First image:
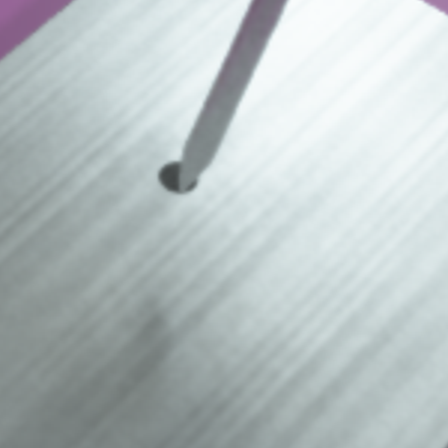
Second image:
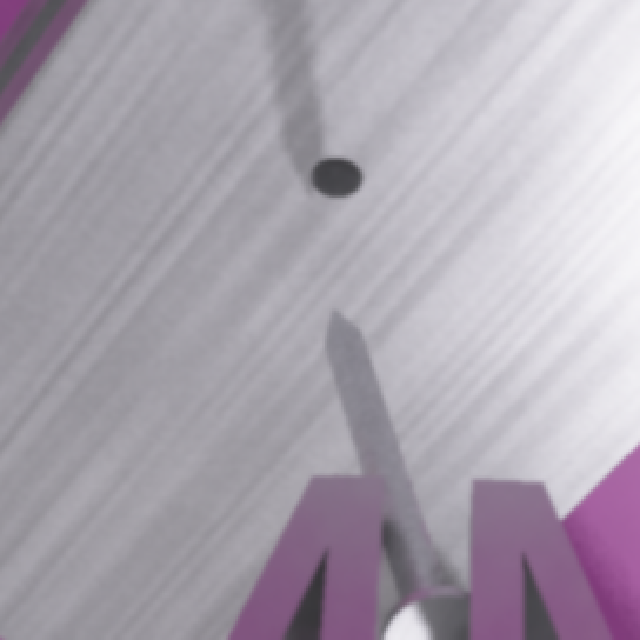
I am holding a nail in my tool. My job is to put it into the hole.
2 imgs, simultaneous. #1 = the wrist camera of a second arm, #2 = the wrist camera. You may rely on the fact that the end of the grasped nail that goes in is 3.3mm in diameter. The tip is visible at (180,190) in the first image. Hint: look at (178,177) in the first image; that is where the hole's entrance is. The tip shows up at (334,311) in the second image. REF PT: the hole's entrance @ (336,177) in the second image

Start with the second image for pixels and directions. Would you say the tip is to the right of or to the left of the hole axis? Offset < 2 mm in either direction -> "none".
none

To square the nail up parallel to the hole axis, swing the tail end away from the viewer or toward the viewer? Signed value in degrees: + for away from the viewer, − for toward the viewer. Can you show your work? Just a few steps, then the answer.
Tip at (334,311)
30 mm back along its center line: (402,527)
If it were straight, that would be at (309,597)
The difference has a component of 62.1 px toward the viewer
At about 9.53 px/mm, that's 62.1 / 9.53 = 6.5 mm
Its tail end leans asin(6.5 / 30) = 13° that way, so its tip points away from the viewer
Final answer: 13

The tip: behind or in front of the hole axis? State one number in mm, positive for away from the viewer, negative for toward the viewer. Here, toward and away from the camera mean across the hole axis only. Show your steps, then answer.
The second image: tip at (334,311), hole at (336,177)
The first image: tip at (180,190), hole at (178,177)
Let g be the gap along the axis, d the offset away from the second image's camera, and s the offset to the right in the second image
s ≈ 0.8 mm
In the second image it looks 11.0 mm out along the axis: 0.64 g + 0.77 d = 11.0
In the first image it looks -1.3 mm out along the axis: 0.64 g - 0.77 d - 0.04 s = -1.3
Solving: g = 7.6 mm, d = 8.0 mm
Final answer: 8.0
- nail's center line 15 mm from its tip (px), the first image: (232,79)
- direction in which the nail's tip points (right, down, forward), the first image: [-0.24, 0.74, 0.63]
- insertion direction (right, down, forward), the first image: [0.01, 0.65, 0.76]
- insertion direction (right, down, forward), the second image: [0.00, -0.57, 0.82]
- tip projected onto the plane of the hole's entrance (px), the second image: (339,250)
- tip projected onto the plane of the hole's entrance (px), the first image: (173,236)

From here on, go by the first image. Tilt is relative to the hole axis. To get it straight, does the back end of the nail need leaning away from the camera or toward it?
Toward the camera

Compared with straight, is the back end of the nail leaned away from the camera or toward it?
Away from the camera
